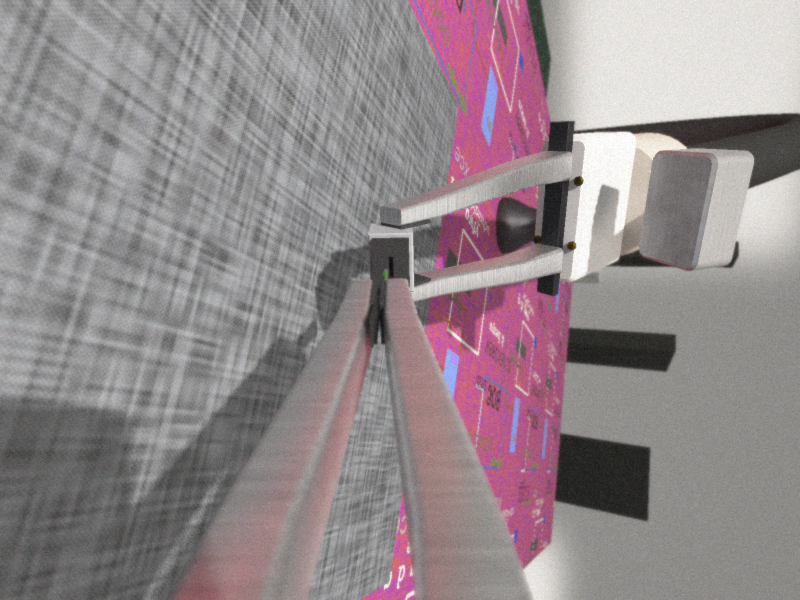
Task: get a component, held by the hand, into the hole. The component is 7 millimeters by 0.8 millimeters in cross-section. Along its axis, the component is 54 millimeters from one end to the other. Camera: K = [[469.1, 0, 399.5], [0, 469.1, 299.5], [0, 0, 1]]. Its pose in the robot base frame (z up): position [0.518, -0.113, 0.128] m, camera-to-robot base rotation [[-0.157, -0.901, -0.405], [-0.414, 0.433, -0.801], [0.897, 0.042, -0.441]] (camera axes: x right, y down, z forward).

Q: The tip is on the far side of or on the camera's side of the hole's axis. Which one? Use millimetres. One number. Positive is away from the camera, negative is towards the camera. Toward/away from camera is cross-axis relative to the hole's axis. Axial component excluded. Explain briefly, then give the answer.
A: Tip at [386, 279], hole at [390, 267]
Gap along the axis ≈ 10.6 mm
Pushed straight in, it lands at [387, 270]
Its miss has a component of 2.5 px away from the camera
Scale that way ≈ 2.72 px/mm
Offset = 2.5 / 2.72 = 0.9 mm
Answer: 0.9

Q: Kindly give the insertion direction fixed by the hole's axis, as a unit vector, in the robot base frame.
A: [-0.06, -0.91, -0.42]

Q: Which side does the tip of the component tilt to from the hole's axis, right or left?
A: Right

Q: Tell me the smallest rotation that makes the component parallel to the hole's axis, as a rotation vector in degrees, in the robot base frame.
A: [0, -3, 5]

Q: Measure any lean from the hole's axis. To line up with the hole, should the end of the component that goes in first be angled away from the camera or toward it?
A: toward

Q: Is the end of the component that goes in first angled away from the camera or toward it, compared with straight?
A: away

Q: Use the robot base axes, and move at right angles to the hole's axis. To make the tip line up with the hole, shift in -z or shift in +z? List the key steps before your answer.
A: Move right ≈ 1.1 mm, along [-0.26, -0.39, 0.88]
Move away from the camera ≈ -0.9 mm, along [-0.96, 0.16, -0.21]
z: 1.1 × 0.88 + -0.9 × -0.21 = 1.2 mm
Answer: +z

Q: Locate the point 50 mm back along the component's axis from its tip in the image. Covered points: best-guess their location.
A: [373, 326]

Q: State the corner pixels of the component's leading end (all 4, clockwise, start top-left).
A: [384, 269], [387, 269], [388, 289], [385, 289]

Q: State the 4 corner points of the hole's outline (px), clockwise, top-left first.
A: [388, 257], [392, 257], [393, 278], [389, 278]

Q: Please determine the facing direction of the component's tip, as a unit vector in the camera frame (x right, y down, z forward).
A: [0.03, -0.26, 0.97]

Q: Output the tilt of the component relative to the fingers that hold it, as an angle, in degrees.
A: 10°

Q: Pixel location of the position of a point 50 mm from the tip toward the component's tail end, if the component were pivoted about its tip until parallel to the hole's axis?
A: [378, 347]
